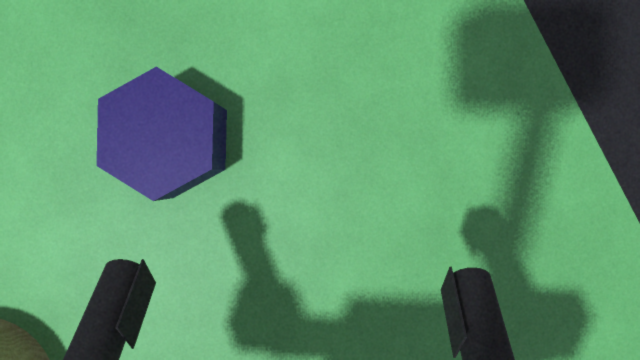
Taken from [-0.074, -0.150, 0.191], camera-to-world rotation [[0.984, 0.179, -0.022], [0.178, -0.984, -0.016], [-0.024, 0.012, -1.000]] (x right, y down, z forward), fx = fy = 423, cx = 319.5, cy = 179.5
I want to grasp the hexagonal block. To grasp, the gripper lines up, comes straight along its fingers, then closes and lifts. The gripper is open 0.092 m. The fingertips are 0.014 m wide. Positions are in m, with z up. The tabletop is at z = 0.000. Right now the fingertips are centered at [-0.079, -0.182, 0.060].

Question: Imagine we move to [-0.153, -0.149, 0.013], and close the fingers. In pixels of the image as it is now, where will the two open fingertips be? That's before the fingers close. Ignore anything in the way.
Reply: [42, 137] and [256, 140]

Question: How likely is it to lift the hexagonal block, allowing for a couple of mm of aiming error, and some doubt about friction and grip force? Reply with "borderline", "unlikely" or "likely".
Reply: likely

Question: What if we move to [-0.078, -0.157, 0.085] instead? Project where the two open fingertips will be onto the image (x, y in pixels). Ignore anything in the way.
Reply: [127, 198] and [494, 205]
